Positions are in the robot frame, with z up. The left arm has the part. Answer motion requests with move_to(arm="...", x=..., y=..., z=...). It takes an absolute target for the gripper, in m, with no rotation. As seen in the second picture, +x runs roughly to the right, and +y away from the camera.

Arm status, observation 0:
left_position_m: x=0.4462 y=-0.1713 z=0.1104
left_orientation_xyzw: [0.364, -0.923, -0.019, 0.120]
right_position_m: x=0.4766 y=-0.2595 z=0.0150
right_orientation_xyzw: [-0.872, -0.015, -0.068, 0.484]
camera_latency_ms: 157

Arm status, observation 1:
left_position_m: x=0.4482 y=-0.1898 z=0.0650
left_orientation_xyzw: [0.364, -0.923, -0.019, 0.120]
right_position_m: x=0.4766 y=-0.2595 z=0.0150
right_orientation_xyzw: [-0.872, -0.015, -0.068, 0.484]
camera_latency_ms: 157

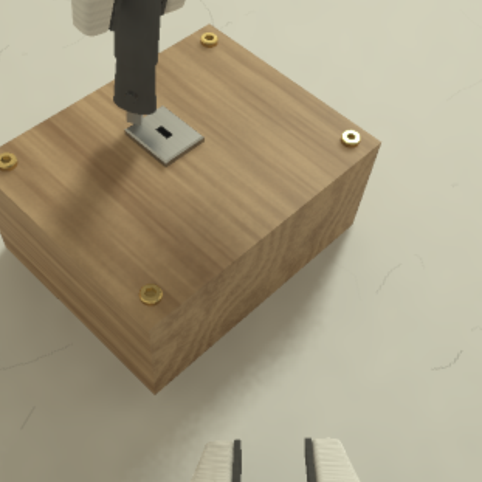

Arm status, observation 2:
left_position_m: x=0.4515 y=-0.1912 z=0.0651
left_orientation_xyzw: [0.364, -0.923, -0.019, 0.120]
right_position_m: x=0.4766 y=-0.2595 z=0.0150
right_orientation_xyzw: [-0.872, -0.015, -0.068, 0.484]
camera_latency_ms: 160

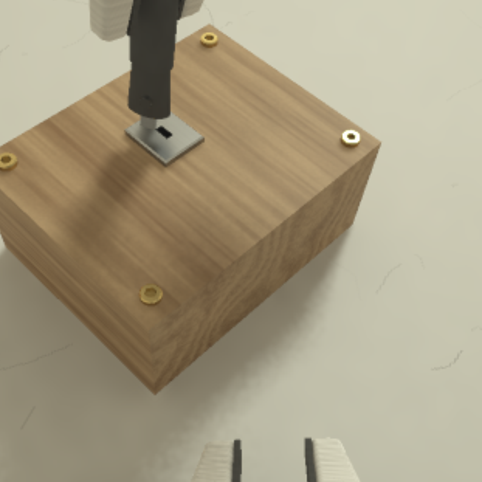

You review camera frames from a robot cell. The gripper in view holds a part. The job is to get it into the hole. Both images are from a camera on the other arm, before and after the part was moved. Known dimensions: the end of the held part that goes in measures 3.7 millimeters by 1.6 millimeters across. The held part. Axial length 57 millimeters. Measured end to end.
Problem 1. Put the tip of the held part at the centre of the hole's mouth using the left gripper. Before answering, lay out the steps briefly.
Now at x=0.4515 y=-0.1912 z=0.0651
Move by x=0.0038 y=-0.0017 z=-0.0003
x: 0.4515 + 0.0038 = 0.4553
y: -0.1912 - 0.0017 = -0.1929
z: 0.0651 - 0.0003 = 0.0648
Answer: move_to(arm="left", x=0.4553, y=-0.1929, z=0.0648)
